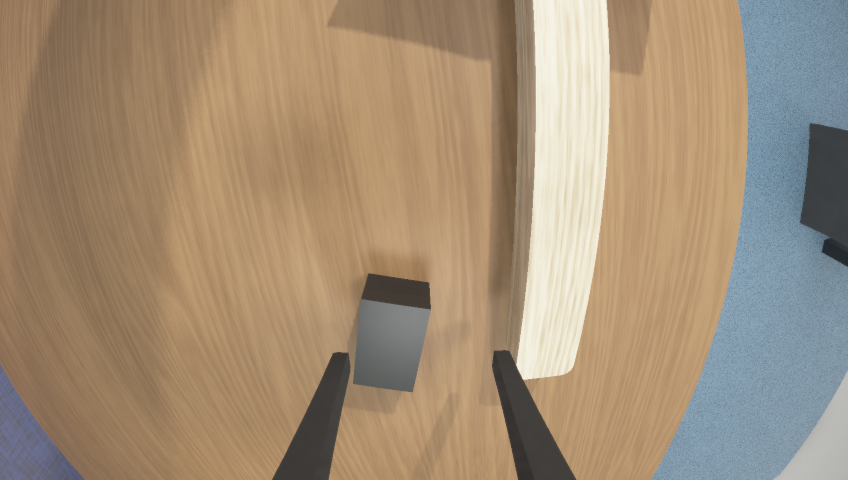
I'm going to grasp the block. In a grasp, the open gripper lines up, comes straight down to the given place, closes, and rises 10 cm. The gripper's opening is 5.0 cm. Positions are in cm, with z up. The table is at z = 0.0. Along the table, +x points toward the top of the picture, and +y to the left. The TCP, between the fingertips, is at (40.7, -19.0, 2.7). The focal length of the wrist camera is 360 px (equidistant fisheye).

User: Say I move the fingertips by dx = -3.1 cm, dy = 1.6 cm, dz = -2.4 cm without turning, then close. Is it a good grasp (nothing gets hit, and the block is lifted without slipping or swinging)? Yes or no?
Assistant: No

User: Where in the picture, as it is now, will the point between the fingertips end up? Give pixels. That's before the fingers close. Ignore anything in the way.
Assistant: (385, 379)

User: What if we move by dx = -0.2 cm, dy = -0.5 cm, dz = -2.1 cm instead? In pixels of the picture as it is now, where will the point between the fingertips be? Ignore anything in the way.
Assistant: (434, 330)

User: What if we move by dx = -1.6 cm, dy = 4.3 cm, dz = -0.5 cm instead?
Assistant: (311, 380)

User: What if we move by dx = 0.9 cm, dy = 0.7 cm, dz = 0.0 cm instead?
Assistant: (399, 340)

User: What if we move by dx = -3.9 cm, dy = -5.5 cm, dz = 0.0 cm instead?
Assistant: (550, 422)

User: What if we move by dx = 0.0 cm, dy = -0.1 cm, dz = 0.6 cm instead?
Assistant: (425, 371)
